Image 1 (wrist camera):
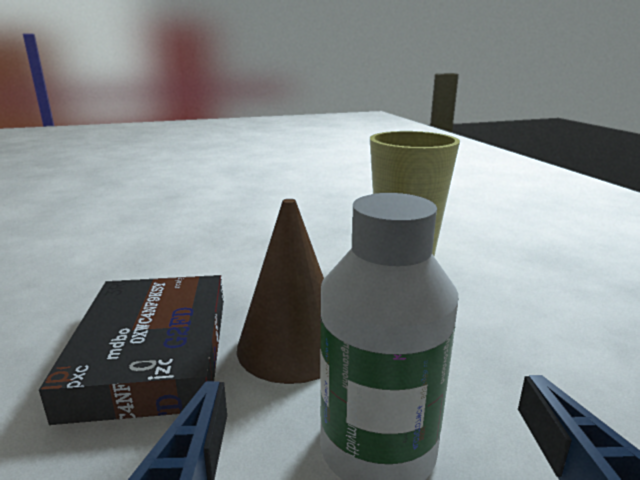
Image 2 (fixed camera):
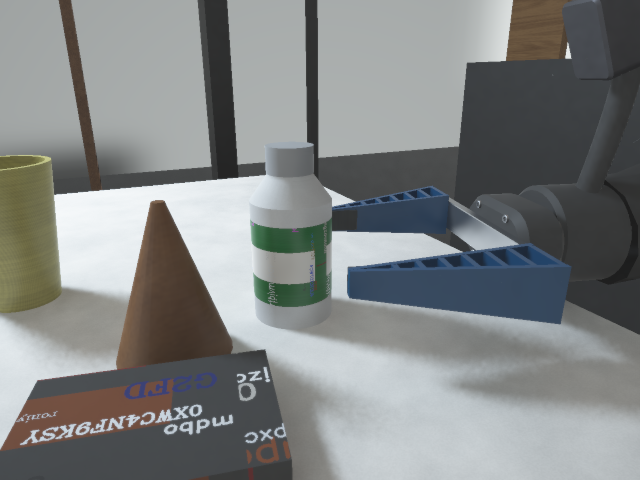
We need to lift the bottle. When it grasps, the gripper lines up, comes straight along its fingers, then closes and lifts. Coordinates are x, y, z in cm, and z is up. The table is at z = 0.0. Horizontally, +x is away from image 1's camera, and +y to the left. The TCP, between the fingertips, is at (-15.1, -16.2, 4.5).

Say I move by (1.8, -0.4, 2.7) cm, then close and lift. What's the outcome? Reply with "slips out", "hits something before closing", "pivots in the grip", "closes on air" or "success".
success

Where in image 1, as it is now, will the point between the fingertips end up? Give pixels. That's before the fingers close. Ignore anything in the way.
(385, 299)

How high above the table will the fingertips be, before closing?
7.3 cm

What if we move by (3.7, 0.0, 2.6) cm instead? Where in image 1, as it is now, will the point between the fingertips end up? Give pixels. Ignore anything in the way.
(367, 278)

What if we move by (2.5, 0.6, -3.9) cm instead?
(350, 427)

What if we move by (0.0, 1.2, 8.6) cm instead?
(346, 143)

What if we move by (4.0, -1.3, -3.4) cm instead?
(390, 394)

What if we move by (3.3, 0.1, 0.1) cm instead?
(363, 338)

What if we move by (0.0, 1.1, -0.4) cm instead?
(342, 405)

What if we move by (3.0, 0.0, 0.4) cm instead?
(367, 334)
